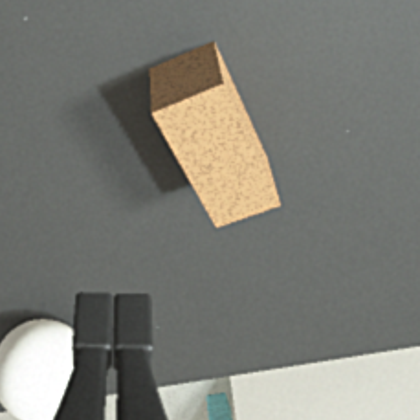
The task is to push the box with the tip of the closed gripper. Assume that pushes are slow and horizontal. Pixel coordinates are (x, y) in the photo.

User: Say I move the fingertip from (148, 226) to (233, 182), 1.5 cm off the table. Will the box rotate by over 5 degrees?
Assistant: Yes
